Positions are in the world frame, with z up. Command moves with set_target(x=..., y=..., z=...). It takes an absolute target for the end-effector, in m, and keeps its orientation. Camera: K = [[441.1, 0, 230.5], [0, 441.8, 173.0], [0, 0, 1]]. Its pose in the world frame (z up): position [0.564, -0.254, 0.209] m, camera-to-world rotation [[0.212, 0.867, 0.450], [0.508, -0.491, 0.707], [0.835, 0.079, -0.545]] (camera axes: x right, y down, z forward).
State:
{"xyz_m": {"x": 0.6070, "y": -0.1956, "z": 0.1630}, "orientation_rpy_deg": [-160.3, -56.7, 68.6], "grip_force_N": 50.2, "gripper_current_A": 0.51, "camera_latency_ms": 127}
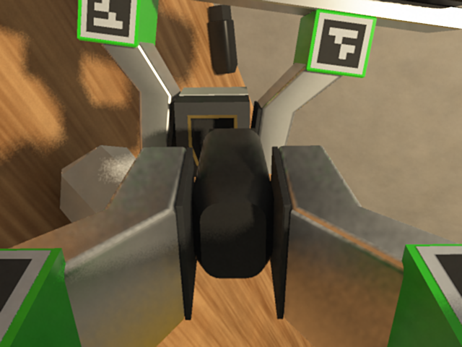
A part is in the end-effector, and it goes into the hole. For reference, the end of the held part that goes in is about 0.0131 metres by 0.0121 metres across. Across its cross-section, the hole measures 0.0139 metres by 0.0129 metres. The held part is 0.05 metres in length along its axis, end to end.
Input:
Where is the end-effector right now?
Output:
{"x": 0.6070, "y": -0.1956, "z": 0.1630}

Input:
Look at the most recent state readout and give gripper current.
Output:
0.51 A
